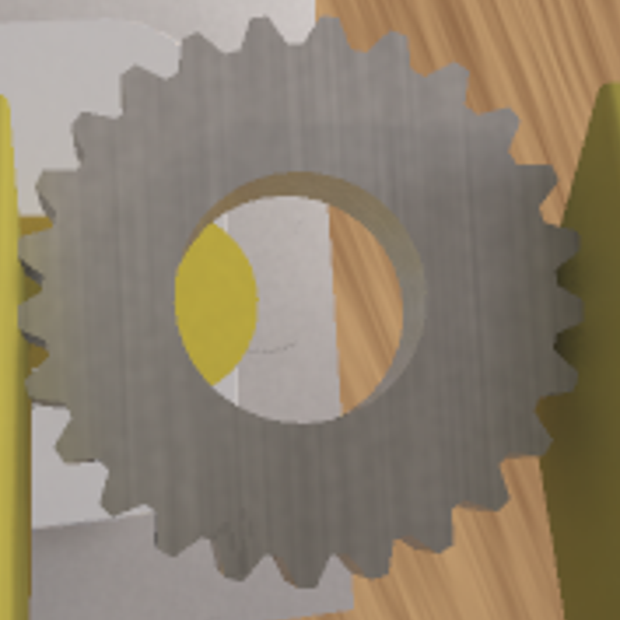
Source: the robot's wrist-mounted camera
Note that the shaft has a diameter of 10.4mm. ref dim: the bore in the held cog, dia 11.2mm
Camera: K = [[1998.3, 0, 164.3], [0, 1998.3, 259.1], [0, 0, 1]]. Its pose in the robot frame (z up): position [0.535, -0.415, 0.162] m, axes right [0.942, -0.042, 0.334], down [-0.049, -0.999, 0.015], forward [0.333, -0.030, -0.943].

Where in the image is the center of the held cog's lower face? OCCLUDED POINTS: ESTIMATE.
x=286, y=311
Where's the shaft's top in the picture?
x=171, y=305
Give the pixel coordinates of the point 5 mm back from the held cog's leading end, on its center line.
x=295, y=301
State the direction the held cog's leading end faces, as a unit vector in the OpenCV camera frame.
[-0.02, 0.11, 0.99]
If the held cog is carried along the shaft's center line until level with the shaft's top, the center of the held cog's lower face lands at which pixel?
x=174, y=300
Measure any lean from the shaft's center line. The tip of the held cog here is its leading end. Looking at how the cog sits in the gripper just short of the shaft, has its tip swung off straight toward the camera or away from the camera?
Its tip has swung 19° away from the camera.
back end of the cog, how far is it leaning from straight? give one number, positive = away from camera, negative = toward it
-19°
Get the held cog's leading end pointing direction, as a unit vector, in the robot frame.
[0.31, -0.14, -0.94]
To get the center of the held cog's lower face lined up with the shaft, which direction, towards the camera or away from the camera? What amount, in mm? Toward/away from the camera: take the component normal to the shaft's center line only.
0.1 mm towards
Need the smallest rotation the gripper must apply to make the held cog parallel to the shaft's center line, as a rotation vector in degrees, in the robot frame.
[8, 18, 0]
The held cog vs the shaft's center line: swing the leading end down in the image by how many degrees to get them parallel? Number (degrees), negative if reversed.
-5
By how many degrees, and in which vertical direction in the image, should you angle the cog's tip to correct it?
5° up
